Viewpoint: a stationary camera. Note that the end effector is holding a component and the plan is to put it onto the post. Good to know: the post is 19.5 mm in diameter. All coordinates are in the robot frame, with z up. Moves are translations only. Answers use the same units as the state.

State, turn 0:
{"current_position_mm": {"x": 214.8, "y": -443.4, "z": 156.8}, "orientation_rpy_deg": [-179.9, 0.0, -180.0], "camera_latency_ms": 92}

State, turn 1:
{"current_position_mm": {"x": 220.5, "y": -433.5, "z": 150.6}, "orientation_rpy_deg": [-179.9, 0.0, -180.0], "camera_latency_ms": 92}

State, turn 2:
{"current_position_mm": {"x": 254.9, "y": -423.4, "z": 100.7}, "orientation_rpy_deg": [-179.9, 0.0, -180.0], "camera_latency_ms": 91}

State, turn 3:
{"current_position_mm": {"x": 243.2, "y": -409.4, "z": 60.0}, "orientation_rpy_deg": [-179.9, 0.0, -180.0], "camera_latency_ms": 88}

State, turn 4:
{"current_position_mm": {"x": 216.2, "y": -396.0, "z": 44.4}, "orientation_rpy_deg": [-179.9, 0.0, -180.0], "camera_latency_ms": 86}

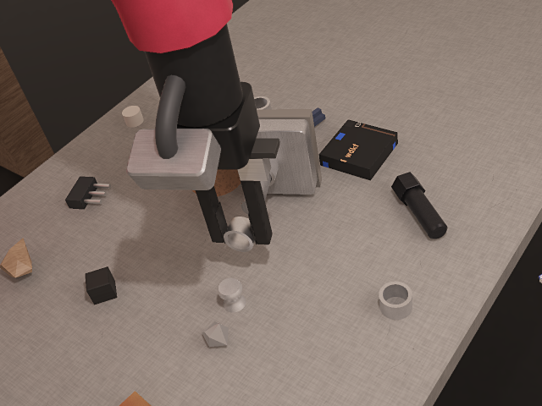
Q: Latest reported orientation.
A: [-179.9, 0.0, -180.0]
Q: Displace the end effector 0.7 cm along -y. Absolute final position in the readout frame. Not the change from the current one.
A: {"x": 216.2, "y": -403.0, "z": 44.4}
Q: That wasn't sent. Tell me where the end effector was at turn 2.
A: {"x": 254.9, "y": -423.4, "z": 100.7}
